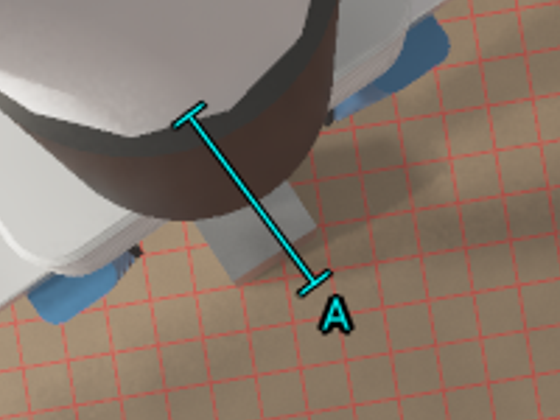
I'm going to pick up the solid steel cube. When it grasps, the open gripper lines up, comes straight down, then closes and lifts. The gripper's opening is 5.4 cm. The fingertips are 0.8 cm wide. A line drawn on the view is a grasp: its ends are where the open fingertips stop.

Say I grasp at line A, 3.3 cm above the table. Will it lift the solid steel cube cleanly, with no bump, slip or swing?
No.
